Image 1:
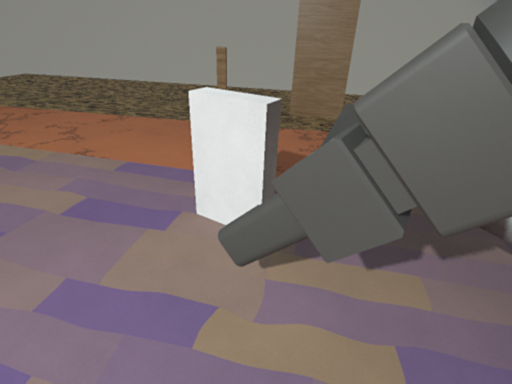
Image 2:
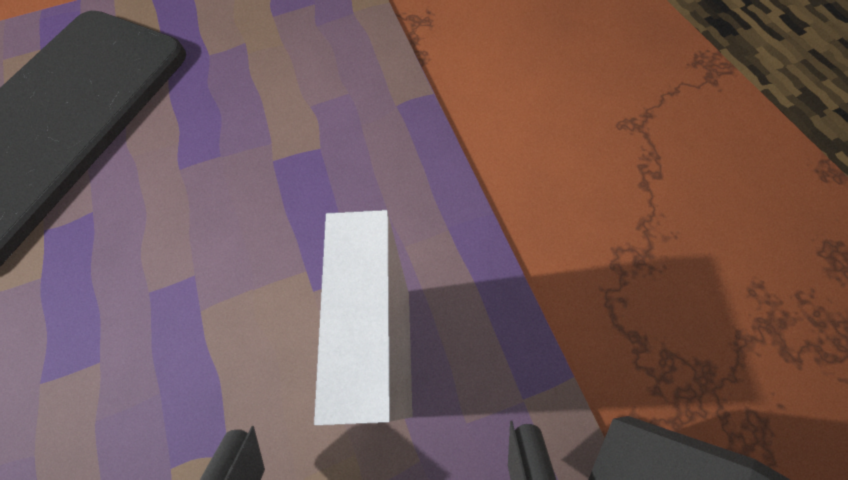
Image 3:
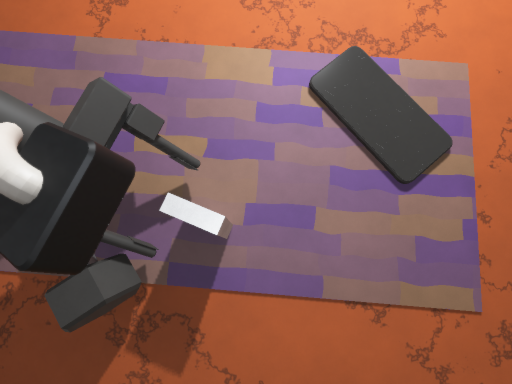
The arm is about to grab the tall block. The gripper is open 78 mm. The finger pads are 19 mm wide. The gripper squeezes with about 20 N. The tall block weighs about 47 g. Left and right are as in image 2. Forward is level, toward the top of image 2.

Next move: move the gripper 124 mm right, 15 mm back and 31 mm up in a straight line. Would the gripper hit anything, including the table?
Yes
